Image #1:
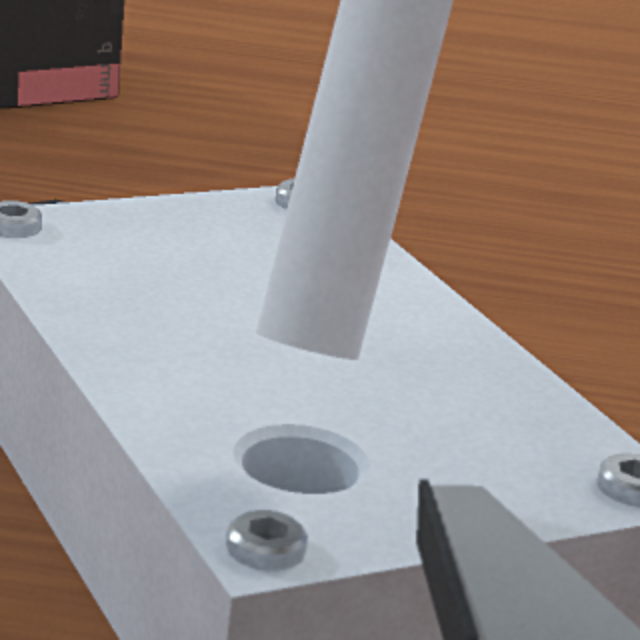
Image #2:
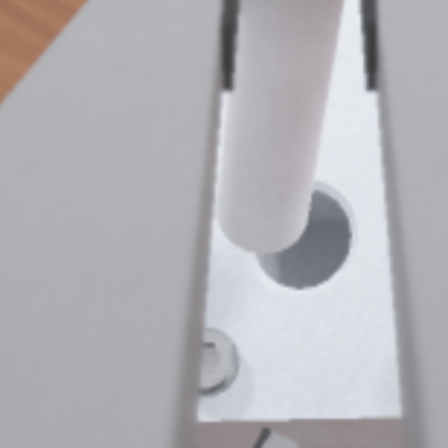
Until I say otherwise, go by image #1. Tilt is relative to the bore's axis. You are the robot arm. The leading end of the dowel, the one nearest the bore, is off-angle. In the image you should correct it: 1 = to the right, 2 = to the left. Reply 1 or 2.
1
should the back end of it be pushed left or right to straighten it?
left
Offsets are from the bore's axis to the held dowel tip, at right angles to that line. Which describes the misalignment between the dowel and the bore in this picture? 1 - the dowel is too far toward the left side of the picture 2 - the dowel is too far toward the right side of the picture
1
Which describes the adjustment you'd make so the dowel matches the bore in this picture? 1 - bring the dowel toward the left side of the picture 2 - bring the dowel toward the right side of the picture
2
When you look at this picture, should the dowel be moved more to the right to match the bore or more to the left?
right
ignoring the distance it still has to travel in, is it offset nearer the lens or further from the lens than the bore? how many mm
nearer the lens, 1.4 mm
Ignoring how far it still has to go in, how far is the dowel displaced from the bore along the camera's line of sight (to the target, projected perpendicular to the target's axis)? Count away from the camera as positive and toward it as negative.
-1.4 mm
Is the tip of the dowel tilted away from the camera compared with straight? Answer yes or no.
no
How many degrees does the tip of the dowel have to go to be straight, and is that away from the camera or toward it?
21°, away from the camera
